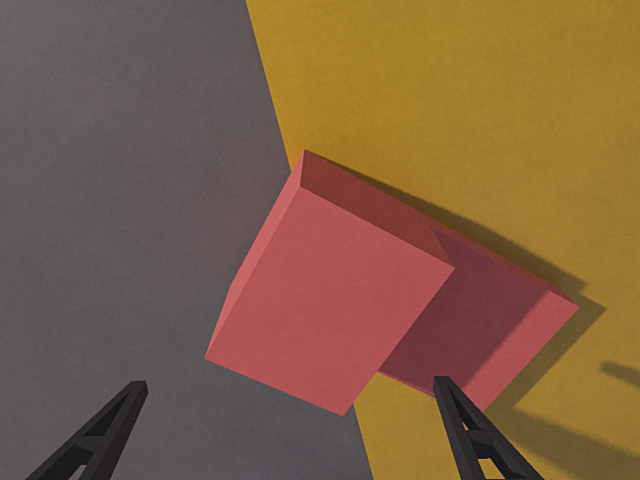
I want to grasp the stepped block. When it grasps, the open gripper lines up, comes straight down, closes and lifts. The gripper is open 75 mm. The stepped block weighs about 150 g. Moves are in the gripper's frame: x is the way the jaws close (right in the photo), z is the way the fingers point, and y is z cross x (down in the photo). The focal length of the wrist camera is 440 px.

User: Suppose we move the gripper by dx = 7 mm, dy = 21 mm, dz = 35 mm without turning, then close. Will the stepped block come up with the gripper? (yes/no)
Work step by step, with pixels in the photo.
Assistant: Open fingertips: (212, 362) and (424, 359)
Their height above the table: 19 mm
Way in: clear.
The fingers overlap it by 23 mm from their tips.
They only catch its edge, so the first finger pushes it aside.
Answer: no
